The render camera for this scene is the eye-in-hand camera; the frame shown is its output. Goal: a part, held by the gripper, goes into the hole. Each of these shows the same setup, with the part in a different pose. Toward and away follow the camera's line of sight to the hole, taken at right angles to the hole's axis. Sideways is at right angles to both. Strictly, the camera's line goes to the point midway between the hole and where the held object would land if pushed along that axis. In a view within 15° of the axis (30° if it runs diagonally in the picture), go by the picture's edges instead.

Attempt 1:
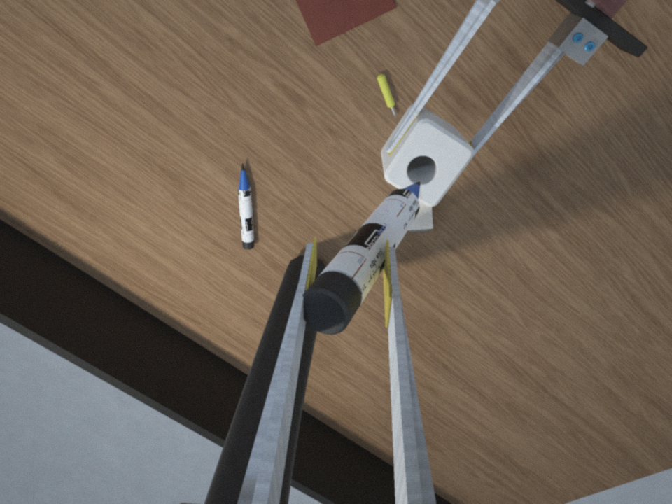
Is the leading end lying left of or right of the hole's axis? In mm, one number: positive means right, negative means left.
-4.1
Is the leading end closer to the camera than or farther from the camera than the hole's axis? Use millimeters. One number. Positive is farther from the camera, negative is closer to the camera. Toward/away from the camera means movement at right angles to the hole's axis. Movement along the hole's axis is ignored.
-3.4
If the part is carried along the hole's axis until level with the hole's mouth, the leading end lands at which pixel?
(413, 167)
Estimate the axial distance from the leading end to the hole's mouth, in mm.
28.2 mm

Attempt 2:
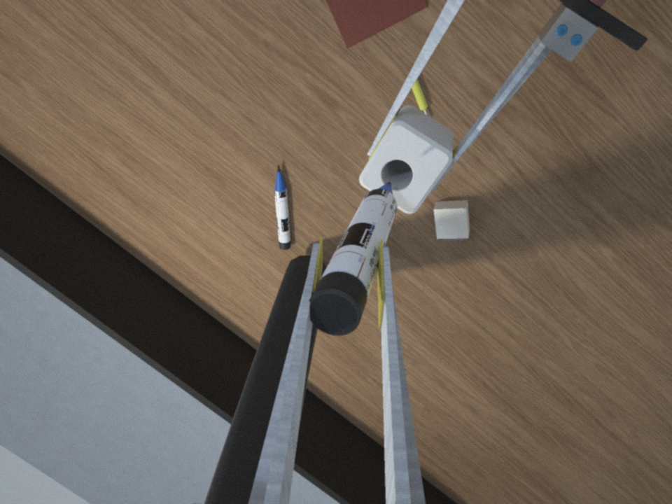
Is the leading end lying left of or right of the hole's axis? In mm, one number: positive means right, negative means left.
-2.3
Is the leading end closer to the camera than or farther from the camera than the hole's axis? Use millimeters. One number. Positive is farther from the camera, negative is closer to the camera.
2.7
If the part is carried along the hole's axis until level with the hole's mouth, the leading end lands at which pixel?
(391, 178)
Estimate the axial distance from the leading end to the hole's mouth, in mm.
9.6 mm

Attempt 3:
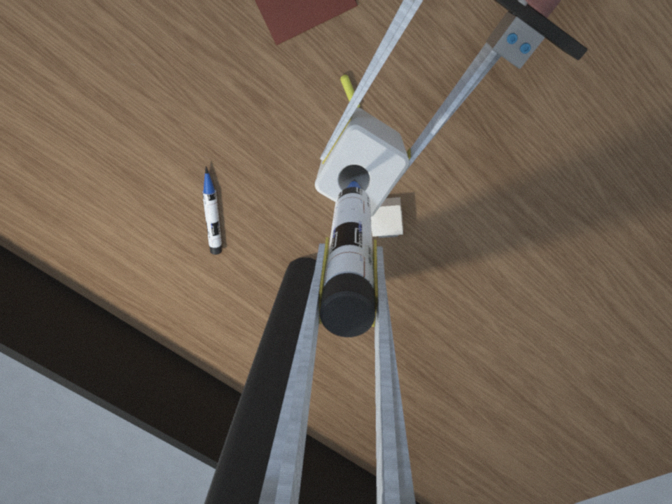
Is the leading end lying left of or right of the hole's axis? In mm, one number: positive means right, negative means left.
0.0
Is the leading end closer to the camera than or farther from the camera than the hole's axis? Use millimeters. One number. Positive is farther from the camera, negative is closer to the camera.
0.0
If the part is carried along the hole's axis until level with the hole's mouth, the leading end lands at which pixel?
(354, 180)
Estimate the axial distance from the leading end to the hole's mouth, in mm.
0.8 mm

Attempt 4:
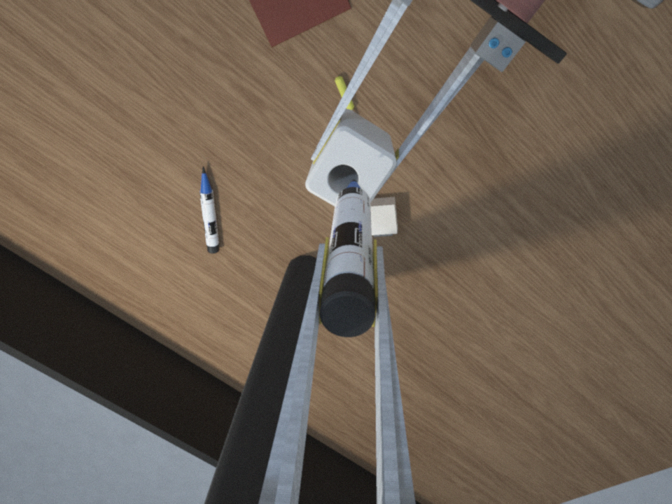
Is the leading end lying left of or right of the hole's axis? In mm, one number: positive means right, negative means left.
6.1
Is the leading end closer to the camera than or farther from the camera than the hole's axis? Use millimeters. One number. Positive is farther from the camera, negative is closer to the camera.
-2.6
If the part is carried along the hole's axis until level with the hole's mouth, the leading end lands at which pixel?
(354, 176)
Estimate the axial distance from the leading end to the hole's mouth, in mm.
7.9 mm

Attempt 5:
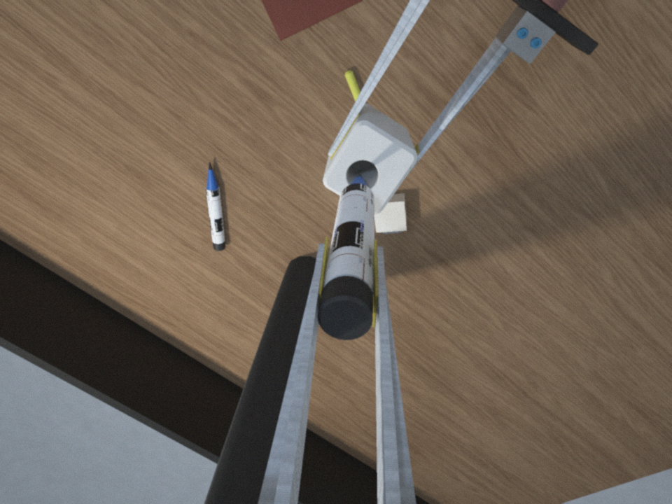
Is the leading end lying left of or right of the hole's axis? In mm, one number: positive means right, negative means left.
-1.6
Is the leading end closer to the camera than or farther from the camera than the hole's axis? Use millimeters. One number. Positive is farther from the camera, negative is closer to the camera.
-0.8
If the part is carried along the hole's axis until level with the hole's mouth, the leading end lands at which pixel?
(359, 174)
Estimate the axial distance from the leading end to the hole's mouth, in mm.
1.7 mm

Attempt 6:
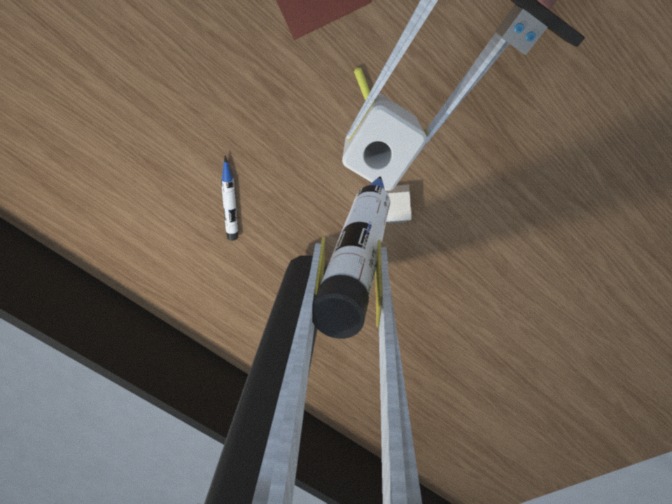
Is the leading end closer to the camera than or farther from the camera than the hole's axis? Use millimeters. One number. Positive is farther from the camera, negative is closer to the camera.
1.7
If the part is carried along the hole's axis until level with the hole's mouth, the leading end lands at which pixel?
(377, 158)
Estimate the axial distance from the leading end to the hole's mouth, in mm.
39.6 mm

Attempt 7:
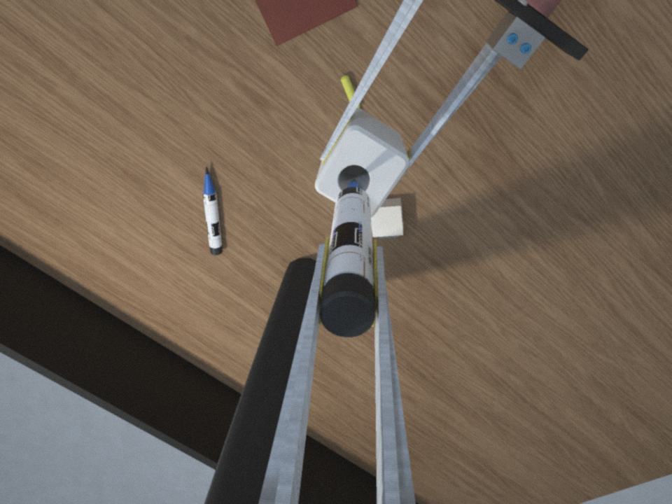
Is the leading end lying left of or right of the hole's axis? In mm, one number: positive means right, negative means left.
0.0
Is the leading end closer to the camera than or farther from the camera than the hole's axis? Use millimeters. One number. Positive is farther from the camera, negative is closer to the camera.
-0.1
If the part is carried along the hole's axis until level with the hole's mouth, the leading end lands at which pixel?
(354, 180)
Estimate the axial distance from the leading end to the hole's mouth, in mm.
0.2 mm

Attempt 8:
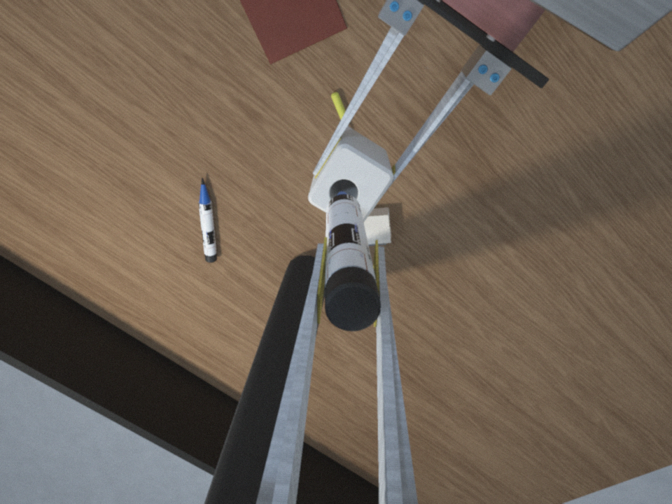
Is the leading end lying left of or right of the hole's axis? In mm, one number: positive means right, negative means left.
-1.4
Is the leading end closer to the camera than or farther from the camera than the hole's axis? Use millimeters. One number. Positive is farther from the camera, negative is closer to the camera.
-8.5
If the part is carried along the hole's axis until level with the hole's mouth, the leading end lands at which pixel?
(342, 179)
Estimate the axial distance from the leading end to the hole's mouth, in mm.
22.2 mm
